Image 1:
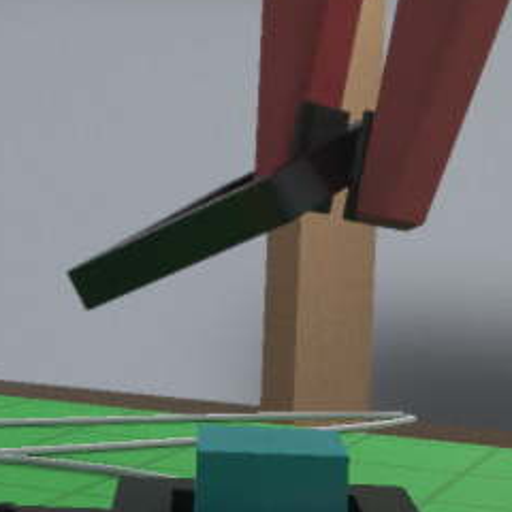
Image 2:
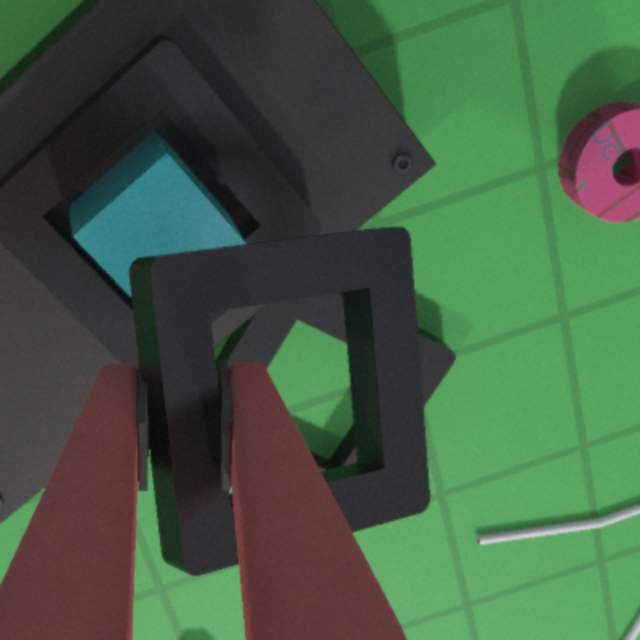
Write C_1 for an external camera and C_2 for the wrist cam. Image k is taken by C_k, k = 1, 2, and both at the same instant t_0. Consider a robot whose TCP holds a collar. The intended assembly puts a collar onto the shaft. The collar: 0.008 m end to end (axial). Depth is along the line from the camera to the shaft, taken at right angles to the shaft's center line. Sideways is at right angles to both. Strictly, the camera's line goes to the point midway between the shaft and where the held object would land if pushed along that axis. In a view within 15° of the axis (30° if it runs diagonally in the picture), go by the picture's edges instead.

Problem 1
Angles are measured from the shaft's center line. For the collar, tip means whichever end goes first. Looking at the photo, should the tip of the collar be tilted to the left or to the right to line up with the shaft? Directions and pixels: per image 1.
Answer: To the left.
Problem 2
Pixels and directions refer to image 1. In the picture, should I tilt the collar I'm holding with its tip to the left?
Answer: Yes
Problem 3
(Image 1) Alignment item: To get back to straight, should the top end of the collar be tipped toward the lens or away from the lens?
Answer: The top end should be tipped 2° away from the lens.
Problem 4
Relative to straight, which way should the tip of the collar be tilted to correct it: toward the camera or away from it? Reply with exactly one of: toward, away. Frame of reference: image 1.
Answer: toward
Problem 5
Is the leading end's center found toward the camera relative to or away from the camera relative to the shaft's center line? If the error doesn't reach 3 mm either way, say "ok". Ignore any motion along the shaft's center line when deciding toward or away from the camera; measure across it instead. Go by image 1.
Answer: away
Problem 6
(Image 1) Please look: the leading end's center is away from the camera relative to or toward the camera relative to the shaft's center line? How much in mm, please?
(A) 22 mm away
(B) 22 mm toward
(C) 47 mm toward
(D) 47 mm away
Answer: A
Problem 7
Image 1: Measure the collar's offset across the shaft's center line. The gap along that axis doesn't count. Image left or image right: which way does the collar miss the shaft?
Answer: Image left
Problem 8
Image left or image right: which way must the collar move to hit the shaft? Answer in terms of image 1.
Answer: Image right
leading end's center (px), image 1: x=263, y=220
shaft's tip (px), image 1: x=270, y=439
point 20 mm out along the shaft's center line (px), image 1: x=274, y=314
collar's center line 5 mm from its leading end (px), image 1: x=250, y=194
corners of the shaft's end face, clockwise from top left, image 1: x=197, y=424, x=336, y=430, x=349, y=456, x=197, y=450
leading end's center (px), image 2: x=275, y=391
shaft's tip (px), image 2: x=160, y=239
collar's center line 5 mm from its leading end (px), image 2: x=293, y=393
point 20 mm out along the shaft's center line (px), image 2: x=173, y=276
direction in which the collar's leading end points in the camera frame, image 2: [-0.46, -0.08, 0.88]
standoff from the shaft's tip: 34 mm
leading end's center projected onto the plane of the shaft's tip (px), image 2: x=238, y=315
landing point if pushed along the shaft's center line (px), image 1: x=256, y=416
